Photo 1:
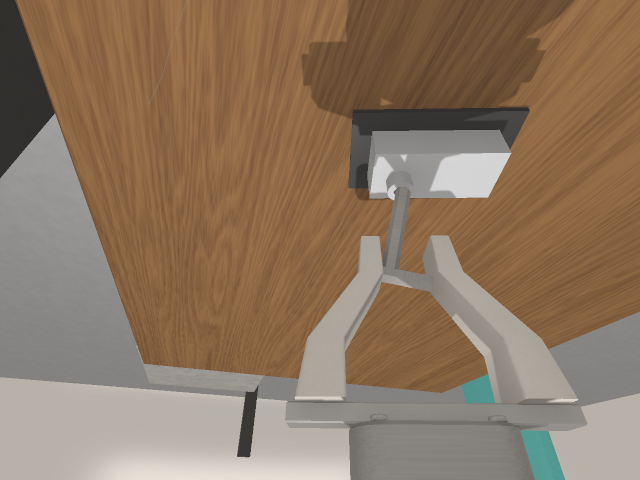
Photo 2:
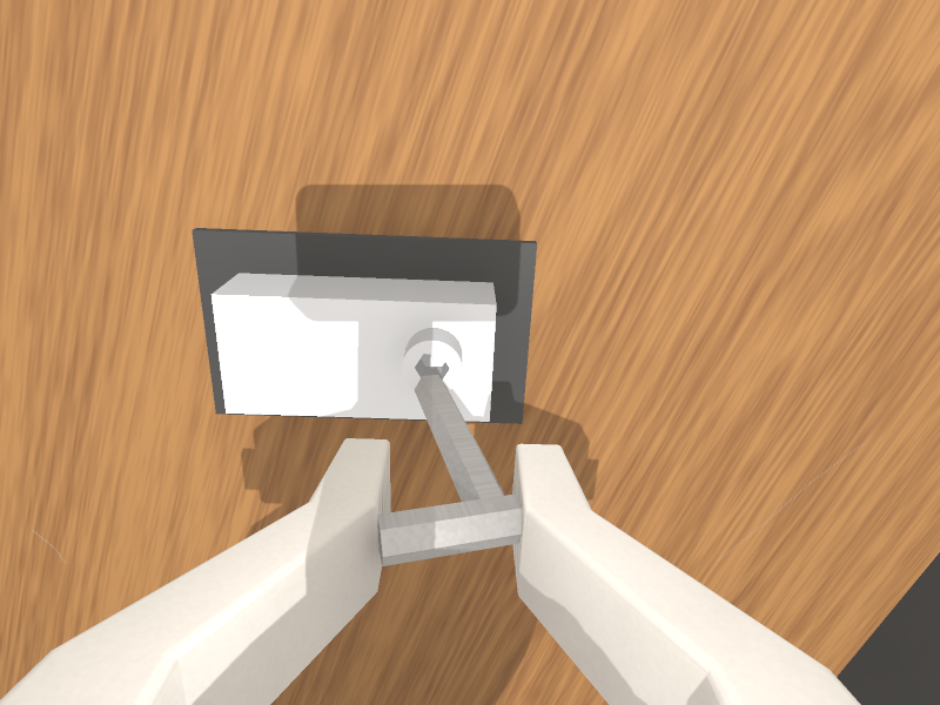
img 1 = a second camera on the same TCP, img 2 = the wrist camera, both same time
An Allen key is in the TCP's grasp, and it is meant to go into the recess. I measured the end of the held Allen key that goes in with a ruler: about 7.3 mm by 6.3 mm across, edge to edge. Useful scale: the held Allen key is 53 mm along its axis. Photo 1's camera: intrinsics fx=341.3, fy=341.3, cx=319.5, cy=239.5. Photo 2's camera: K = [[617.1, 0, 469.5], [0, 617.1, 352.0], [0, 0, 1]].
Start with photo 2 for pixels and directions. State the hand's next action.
Swing the Allen key's back end 14 deg left and 3 deg away from the camera, pivoting on its tip. Move the Allen key 3 mm toward the camera. Then slide it straight in.
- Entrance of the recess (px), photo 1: [400, 191]
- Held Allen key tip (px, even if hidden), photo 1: [403, 191]
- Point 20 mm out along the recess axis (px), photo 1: [406, 222]
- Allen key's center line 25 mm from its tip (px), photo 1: [396, 230]
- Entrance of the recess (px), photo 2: [432, 368]
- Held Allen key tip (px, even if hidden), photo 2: [429, 387]
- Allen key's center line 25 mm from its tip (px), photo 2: [456, 442]
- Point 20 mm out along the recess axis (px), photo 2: [427, 409]
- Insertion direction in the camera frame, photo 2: [-0.01, -0.38, 0.92]
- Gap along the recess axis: 3 mm
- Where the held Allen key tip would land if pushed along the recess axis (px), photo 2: [430, 381]
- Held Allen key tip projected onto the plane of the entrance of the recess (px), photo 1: [402, 187]

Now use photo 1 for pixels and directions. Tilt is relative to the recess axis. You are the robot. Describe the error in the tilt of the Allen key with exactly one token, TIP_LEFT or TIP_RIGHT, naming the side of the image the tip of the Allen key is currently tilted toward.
TIP_RIGHT

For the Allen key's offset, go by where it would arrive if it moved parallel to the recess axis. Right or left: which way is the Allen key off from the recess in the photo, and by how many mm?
Right, 1 mm

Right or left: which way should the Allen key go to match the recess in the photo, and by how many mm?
Left, 1 mm
